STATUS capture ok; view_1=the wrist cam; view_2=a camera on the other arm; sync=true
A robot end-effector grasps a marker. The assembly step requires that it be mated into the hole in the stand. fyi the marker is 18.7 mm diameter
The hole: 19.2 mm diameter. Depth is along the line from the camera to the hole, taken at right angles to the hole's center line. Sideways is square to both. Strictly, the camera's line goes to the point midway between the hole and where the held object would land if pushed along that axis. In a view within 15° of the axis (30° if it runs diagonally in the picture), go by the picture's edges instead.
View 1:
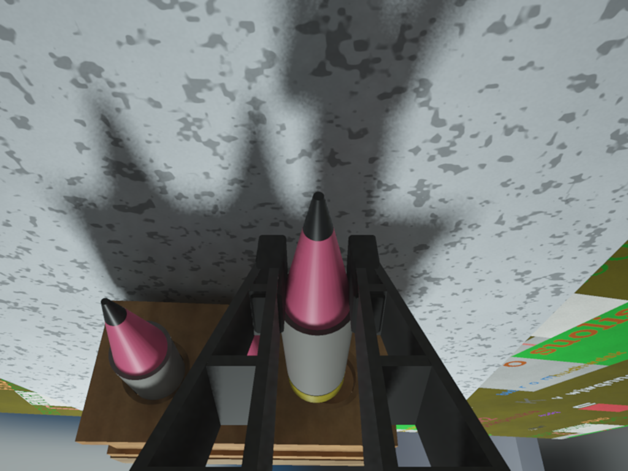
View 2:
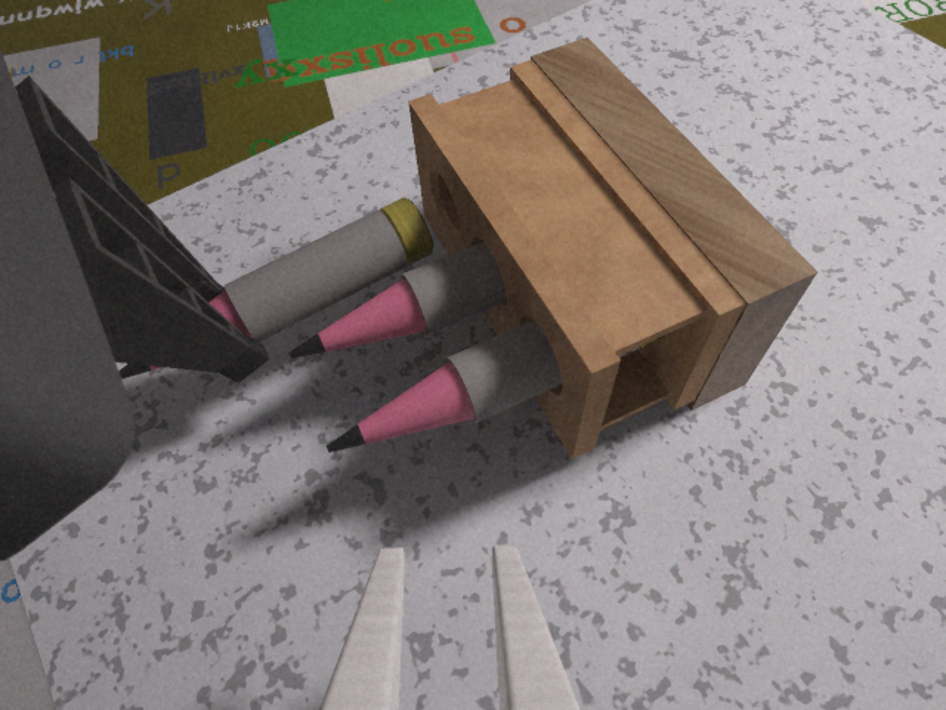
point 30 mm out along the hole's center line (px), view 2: (355, 239)
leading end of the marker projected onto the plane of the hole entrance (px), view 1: (313, 383)
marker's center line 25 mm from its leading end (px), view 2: (345, 261)
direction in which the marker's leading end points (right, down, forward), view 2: [0.85, -0.48, 0.21]
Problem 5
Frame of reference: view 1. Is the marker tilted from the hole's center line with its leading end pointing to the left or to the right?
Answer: right
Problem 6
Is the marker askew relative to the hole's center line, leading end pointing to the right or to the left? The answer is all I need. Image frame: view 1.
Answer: right
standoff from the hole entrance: 11 mm
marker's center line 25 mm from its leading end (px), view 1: (316, 348)
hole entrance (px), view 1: (330, 375)
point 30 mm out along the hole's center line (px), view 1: (342, 349)
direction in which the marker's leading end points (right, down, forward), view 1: [0.00, 0.56, 0.83]
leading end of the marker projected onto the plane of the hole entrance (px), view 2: (452, 212)
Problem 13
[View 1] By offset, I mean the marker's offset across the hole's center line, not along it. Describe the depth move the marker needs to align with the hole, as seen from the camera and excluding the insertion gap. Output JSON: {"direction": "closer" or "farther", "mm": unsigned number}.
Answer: {"direction": "farther", "mm": 5}
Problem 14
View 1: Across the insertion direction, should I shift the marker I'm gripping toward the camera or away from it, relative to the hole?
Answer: I should shift it away from the camera.
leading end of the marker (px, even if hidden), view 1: (316, 374)
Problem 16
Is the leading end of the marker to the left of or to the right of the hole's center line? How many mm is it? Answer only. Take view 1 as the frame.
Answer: 5 mm left
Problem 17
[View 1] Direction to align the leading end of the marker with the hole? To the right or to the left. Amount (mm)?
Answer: 5 mm right
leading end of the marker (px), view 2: (419, 224)
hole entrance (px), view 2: (445, 205)
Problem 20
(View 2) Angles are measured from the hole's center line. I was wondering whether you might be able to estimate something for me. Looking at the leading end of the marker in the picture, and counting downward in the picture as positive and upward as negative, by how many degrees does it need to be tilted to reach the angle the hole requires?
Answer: +6°
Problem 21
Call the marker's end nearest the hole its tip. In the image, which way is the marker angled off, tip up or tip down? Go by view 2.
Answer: Tip up
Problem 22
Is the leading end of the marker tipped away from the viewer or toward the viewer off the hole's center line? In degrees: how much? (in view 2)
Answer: 2° away
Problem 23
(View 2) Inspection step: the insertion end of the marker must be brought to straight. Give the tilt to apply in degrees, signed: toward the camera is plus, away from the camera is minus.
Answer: 2°
